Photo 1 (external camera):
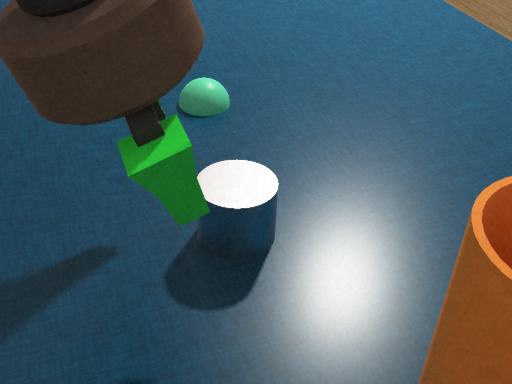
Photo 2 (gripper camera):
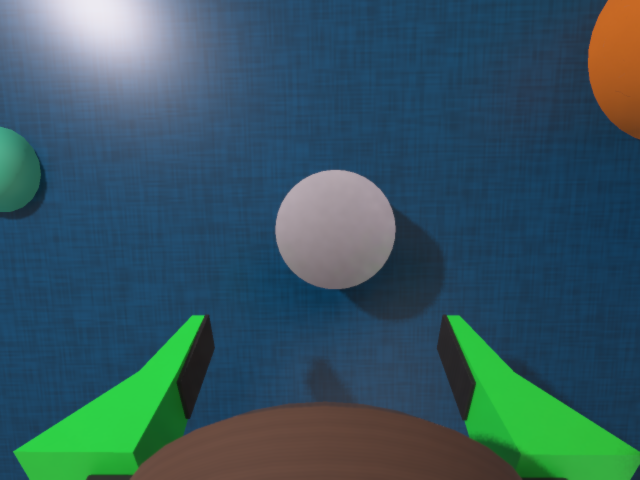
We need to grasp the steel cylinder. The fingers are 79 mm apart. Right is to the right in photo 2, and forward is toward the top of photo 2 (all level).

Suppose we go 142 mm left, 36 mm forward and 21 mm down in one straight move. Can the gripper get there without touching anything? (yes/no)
yes
